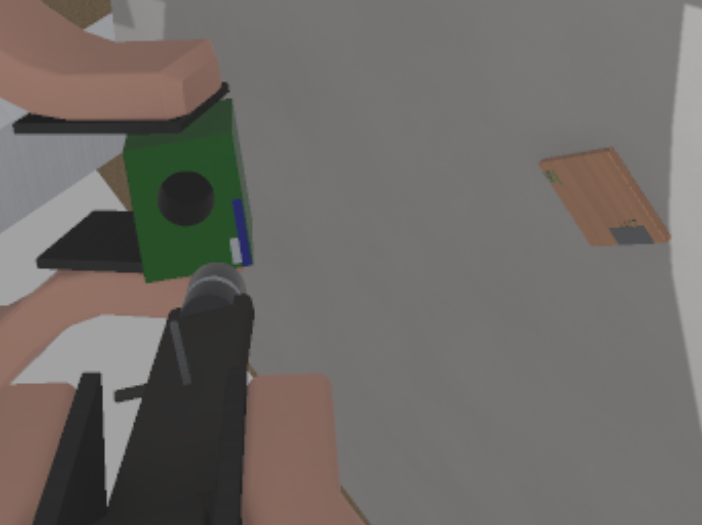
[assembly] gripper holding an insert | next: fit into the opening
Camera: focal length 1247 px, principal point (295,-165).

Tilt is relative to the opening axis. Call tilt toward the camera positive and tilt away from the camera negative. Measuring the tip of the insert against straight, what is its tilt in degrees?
-5°
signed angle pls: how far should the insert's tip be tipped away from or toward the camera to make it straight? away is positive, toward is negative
-5°
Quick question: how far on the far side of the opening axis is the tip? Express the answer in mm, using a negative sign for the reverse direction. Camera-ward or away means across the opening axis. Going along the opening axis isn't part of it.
2.8
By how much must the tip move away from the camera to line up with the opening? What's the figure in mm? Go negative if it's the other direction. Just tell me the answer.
-2.8
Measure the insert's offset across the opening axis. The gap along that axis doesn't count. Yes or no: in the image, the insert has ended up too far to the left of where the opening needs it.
No
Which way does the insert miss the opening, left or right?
right
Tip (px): (217,290)
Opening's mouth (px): (186,198)
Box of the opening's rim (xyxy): [157, 170, 214, 226]
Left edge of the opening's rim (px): (157,197)
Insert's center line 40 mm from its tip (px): (179,455)
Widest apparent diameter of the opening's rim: 57 px
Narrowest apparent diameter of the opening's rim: 55 px
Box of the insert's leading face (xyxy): [188, 261, 246, 318]
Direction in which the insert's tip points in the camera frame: [0.02, 0.00, 1.00]
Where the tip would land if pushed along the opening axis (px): (219,220)
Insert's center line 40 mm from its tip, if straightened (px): (210,496)
